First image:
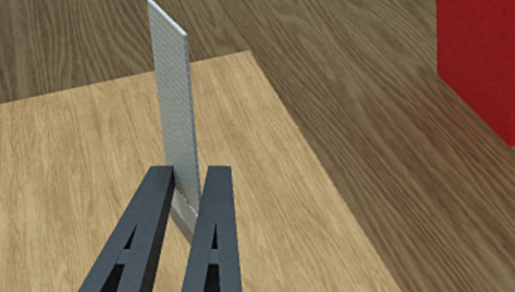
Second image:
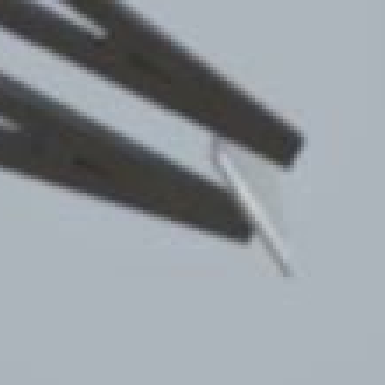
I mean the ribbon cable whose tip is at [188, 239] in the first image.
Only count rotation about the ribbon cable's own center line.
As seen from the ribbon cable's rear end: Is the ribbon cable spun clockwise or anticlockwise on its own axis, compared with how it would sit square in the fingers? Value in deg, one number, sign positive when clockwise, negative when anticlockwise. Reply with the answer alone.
-30.2
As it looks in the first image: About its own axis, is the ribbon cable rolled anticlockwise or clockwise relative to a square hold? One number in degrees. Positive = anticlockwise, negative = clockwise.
30.2
